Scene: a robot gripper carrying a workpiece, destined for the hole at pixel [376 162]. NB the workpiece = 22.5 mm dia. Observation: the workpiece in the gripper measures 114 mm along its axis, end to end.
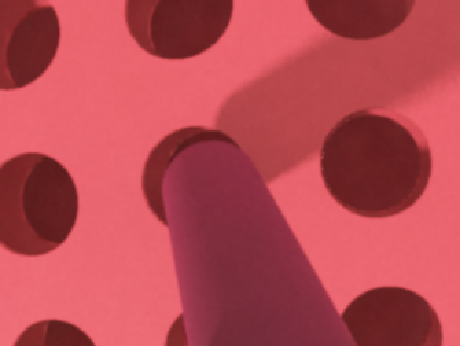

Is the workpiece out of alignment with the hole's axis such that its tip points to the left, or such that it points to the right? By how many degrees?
Left, 15°
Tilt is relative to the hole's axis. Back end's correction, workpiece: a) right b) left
b
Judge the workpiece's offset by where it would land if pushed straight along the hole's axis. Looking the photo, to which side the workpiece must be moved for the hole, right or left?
Right
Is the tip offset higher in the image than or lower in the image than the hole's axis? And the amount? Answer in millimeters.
Lower, 5.6 mm
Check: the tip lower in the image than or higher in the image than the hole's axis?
Lower
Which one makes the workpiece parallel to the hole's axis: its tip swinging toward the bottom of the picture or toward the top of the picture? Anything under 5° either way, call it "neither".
Down
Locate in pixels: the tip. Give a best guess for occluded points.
[211, 187]
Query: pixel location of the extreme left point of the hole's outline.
[319, 162]
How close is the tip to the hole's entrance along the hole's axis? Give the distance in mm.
Unclear from nearly end-on: about 2 to 23 mm. A side view would help.
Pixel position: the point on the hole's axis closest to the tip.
[379, 162]
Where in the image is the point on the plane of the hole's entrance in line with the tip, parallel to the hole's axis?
[221, 185]
